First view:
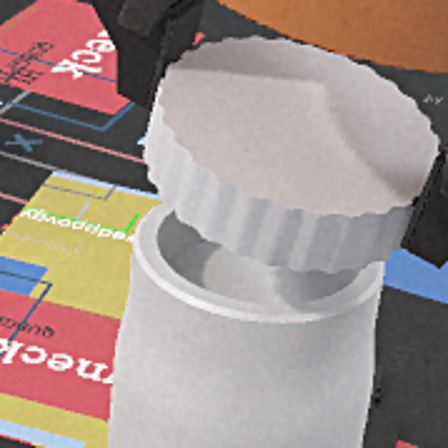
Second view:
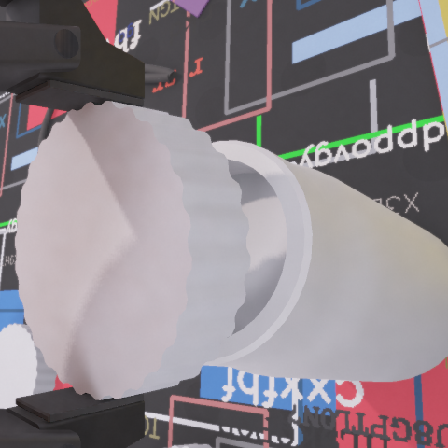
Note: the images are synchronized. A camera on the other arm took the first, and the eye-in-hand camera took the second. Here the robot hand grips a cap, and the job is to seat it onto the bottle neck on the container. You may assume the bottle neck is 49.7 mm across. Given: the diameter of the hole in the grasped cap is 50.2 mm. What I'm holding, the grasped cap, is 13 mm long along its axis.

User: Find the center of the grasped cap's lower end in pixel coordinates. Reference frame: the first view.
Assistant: (282, 175)

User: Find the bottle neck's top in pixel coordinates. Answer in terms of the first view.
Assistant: (259, 245)

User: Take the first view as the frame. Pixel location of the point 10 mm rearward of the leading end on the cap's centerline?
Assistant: (296, 134)

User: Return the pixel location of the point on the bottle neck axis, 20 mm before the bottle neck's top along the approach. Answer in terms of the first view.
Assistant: (271, 157)

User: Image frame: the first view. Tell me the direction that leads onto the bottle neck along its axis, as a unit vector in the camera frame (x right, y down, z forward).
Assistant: [-0.10, 0.87, 0.48]

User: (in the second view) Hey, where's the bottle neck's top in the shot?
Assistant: (200, 248)

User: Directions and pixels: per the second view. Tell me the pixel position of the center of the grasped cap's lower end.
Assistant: (138, 249)

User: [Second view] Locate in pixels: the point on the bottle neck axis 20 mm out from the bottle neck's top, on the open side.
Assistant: (137, 230)

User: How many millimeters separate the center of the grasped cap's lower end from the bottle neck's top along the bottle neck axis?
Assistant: 17.7 mm

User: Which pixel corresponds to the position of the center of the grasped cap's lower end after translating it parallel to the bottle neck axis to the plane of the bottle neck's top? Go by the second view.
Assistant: (194, 263)

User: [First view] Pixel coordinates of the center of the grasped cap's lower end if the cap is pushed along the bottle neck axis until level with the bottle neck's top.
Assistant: (272, 253)

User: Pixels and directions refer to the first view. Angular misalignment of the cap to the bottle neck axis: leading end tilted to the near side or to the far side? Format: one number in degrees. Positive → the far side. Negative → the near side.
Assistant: 8

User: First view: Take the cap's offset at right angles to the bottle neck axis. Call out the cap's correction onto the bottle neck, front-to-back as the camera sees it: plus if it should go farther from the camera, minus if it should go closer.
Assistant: +2.5 mm

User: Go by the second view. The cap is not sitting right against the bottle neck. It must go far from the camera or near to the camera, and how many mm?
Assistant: Near to the camera, by 0.7 mm.

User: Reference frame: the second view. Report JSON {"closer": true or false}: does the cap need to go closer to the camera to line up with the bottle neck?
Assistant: {"closer": true}
